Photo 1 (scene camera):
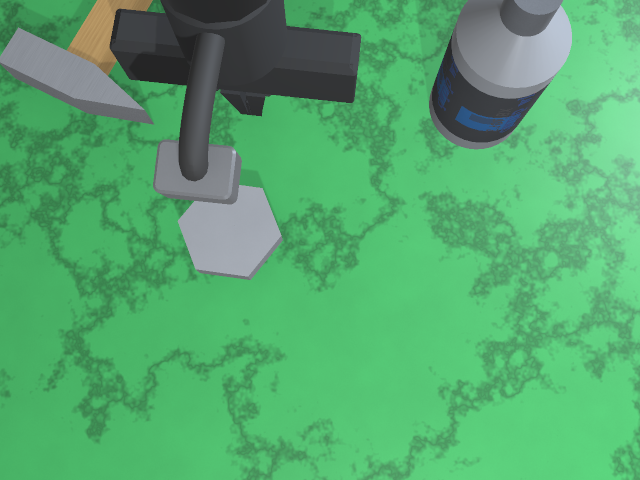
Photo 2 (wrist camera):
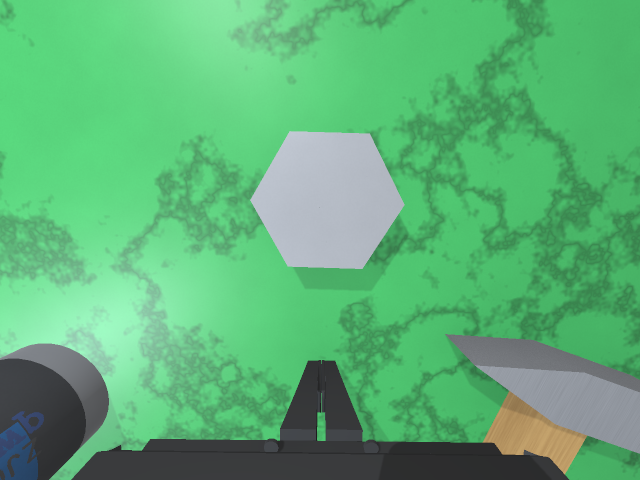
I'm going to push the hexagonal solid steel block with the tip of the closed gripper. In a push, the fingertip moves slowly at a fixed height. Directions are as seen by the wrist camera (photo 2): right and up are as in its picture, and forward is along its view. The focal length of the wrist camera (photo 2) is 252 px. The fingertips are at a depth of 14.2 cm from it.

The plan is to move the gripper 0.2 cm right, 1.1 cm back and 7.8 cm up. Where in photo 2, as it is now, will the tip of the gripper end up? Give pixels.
(325, 230)

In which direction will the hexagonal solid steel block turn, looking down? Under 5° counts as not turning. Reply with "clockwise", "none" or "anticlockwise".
none

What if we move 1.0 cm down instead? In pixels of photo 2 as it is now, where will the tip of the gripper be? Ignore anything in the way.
(321, 387)

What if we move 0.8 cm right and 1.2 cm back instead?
(337, 381)
